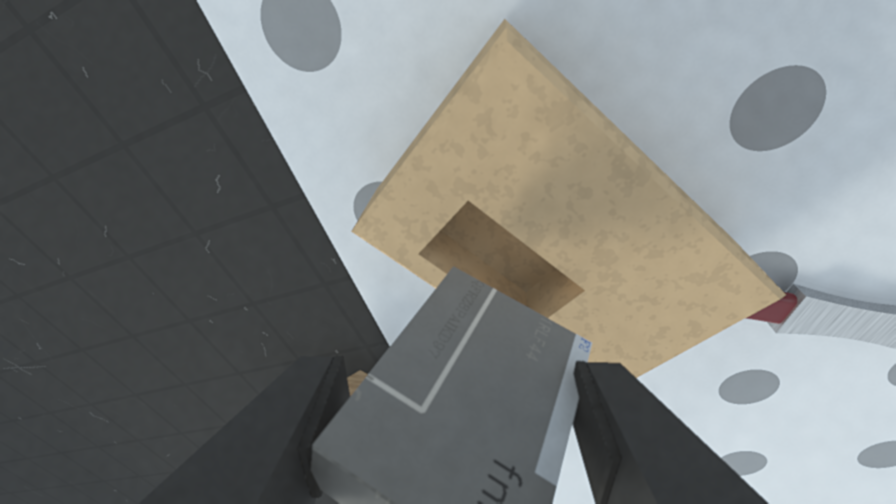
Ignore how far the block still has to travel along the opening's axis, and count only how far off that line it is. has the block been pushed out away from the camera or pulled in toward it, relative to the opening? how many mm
pushed out away from the camera, 1.8 mm

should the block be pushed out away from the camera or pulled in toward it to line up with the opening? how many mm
pulled in toward the camera, 1.8 mm

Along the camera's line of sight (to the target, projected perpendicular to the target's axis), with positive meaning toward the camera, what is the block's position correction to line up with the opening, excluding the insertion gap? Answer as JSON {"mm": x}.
{"mm": 1.8}

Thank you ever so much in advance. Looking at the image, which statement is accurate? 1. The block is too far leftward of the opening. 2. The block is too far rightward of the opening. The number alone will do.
2

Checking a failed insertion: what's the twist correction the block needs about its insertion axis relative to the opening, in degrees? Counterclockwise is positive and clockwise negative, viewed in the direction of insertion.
-21°

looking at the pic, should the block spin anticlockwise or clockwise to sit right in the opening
clockwise

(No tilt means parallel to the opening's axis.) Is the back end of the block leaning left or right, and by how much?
Left, 20°

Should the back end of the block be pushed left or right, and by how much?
Right, 20°

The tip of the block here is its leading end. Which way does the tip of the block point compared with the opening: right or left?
Right

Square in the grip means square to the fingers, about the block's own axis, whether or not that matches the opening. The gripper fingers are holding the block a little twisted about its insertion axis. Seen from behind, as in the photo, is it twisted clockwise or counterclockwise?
Clockwise
